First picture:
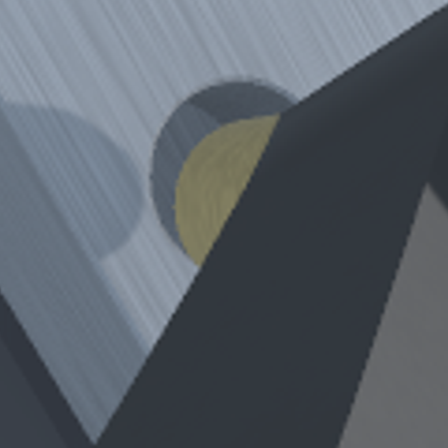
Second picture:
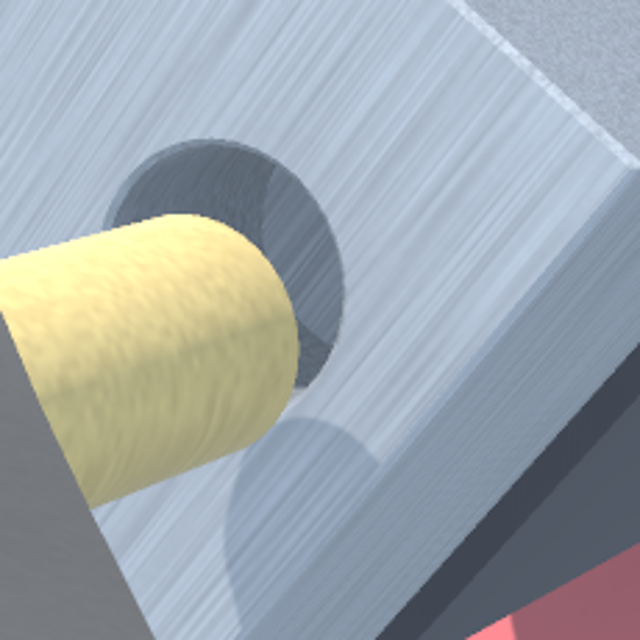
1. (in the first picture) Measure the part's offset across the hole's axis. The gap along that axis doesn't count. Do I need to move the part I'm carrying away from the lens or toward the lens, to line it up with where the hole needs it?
I need to move it away from the lens.
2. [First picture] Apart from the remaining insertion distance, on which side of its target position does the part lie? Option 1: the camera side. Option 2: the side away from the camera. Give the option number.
1
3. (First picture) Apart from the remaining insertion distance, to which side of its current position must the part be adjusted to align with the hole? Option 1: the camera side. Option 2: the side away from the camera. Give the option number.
2
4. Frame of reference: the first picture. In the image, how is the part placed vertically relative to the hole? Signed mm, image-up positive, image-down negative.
-2.7 mm
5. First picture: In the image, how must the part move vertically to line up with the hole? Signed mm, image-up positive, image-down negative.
+2.7 mm
